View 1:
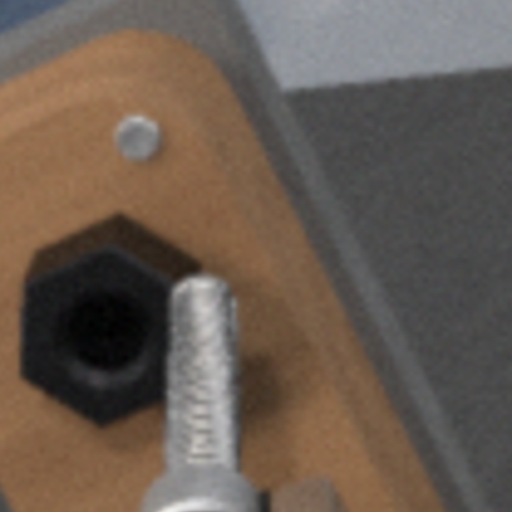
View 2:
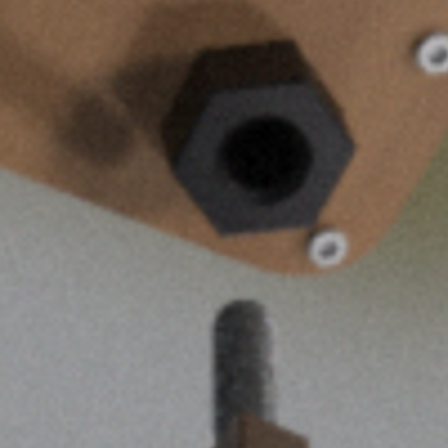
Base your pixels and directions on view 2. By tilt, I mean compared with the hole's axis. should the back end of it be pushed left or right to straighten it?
right
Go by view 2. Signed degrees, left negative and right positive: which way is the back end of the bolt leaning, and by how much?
-5°
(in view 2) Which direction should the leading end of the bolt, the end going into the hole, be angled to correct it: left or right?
left
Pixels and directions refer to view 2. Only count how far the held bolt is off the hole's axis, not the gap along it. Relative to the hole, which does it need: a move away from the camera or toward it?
toward
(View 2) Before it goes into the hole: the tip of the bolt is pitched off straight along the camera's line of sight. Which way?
Away from the lens
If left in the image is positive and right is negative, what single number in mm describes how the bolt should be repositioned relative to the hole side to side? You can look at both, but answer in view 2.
-6.1 mm
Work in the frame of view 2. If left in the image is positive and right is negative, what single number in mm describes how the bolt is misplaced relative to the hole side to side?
+6.1 mm
